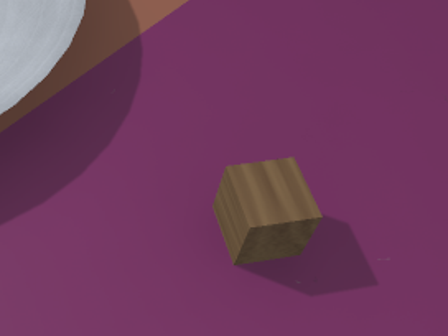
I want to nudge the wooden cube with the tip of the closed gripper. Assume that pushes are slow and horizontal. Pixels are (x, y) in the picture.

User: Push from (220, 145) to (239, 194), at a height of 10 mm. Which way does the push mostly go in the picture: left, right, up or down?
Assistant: down

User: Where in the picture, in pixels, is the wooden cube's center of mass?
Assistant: (263, 211)

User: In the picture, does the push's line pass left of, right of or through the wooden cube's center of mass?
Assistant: Left of it

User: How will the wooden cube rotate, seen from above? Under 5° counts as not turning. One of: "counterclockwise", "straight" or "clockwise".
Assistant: counterclockwise
